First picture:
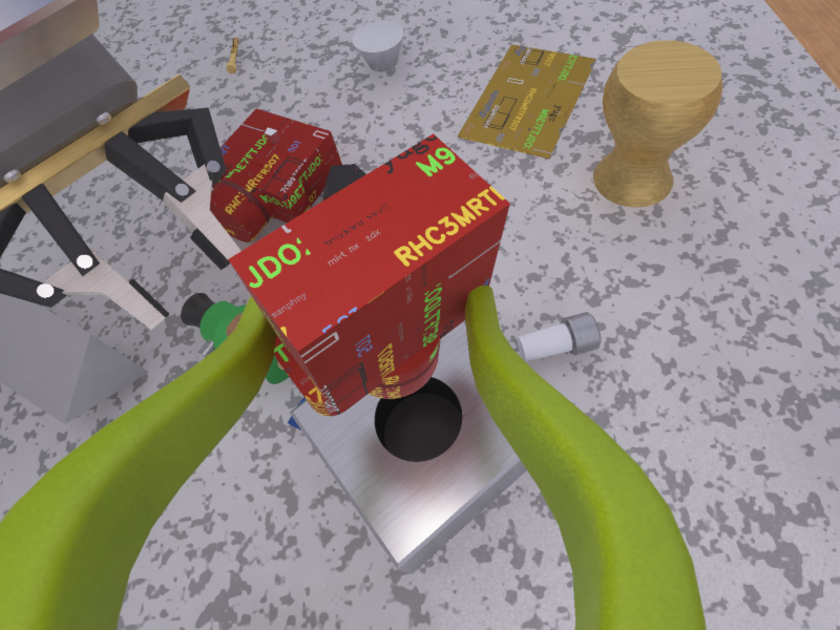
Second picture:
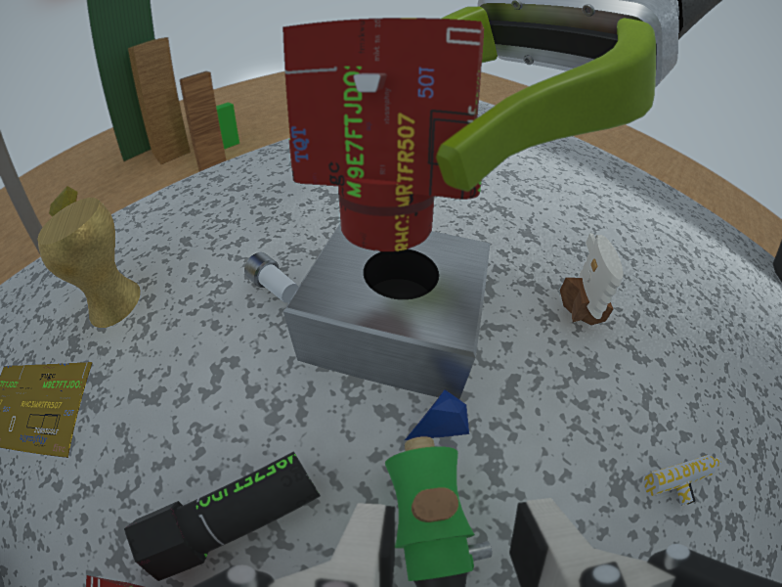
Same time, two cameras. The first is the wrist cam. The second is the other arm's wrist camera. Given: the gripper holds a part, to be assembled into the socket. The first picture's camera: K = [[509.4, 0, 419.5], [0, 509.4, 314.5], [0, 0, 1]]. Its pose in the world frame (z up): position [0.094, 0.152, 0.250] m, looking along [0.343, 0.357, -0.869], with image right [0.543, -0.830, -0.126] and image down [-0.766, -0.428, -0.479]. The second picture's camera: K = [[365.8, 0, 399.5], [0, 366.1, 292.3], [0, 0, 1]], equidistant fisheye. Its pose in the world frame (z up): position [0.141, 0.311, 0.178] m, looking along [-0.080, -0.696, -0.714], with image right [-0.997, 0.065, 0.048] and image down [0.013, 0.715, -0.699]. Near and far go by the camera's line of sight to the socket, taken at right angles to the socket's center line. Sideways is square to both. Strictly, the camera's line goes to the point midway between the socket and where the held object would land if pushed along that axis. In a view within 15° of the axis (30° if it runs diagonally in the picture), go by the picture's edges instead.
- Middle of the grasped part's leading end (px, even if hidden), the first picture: (390, 353)
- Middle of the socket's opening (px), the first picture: (417, 416)
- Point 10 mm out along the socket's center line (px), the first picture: (414, 407)
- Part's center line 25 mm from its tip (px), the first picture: (385, 319)
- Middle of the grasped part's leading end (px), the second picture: (386, 229)
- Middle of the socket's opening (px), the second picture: (401, 272)
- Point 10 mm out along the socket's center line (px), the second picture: (402, 253)
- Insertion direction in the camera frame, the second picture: [-0.05, 0.70, 0.71]
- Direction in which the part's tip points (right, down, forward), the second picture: [-0.02, 0.79, 0.61]
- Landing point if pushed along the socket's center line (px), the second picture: (384, 290)
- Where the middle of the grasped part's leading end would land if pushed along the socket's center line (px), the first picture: (404, 386)
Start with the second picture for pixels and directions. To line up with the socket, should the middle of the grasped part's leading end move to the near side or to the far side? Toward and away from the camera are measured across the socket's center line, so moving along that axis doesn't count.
Far side
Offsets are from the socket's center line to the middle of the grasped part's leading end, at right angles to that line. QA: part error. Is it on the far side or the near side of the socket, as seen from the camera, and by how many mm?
Near side, 11.0 mm
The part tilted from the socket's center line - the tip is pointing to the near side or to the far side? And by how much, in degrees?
8° to the near side
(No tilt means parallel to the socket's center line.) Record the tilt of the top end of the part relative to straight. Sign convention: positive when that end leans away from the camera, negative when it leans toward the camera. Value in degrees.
8°
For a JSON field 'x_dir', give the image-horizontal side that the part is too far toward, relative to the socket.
left
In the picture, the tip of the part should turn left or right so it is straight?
left
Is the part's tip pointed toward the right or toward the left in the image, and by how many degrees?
Toward the right, 2°
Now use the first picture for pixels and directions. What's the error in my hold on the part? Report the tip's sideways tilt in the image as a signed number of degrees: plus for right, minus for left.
-5°
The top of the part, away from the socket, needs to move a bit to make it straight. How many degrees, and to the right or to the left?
5° to the left
